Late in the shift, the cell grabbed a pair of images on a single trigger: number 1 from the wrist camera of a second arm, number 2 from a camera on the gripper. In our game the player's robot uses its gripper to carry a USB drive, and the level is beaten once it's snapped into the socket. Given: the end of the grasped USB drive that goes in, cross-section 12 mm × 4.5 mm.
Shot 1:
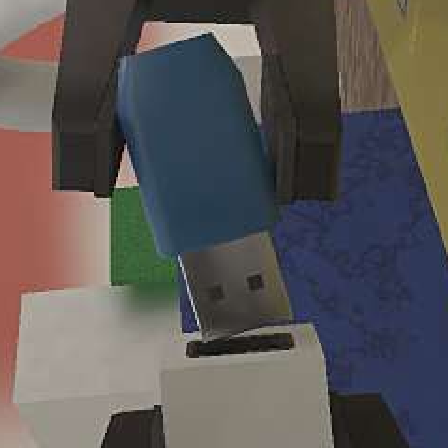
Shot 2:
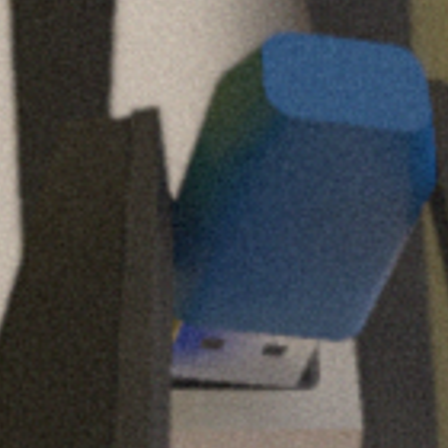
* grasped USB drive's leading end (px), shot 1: (247, 326)
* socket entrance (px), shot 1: (239, 345)
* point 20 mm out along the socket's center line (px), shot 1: (225, 188)
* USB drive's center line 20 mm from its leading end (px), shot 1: (204, 176)
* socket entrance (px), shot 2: (239, 352)
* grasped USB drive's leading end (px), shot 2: (226, 355)
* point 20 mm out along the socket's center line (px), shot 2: (250, 217)
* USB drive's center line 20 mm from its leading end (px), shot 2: (284, 221)
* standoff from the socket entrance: 1.9 mm
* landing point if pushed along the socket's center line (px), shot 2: (225, 367)
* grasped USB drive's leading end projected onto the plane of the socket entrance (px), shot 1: (249, 340)
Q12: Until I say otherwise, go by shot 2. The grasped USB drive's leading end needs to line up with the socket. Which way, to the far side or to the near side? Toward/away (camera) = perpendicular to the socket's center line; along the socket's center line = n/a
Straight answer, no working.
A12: far side
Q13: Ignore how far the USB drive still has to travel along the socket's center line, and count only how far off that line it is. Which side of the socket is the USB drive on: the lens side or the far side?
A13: the lens side
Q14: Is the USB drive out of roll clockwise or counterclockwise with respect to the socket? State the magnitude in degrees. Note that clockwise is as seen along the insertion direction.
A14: 0°
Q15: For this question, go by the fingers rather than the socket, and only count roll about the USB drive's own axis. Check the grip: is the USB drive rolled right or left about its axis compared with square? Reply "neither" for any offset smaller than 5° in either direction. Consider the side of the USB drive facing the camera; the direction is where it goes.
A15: neither
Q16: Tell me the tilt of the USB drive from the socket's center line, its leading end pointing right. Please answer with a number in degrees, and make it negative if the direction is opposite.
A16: -11
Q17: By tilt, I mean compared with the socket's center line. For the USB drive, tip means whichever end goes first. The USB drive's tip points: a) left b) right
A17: a
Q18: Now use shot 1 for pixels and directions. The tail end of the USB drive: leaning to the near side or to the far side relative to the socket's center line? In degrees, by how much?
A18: 0°
